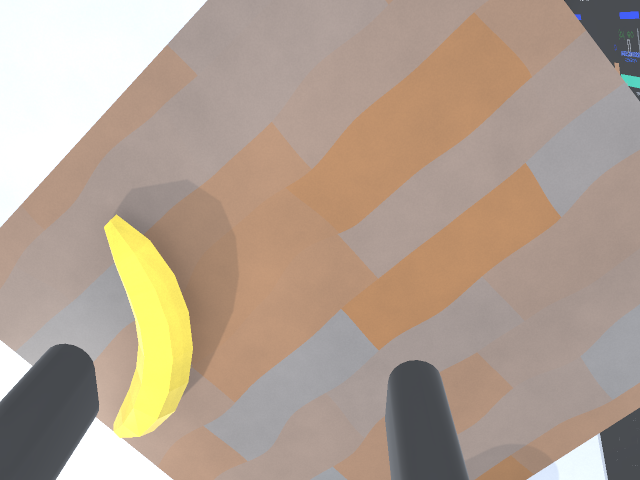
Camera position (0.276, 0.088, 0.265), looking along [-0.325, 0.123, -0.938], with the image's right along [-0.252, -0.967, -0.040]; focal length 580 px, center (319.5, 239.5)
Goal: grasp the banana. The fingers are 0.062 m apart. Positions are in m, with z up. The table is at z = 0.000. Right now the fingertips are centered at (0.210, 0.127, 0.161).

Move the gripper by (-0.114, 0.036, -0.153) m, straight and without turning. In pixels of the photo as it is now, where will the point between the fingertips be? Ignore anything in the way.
(287, 411)

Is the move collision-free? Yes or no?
Yes

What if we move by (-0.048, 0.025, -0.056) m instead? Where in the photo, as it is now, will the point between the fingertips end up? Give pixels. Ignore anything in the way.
(241, 425)

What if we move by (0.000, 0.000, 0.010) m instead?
(232, 423)

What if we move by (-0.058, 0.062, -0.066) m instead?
(157, 449)

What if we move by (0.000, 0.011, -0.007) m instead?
(197, 385)

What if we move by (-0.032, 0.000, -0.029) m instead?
(291, 426)

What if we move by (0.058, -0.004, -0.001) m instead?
(168, 124)
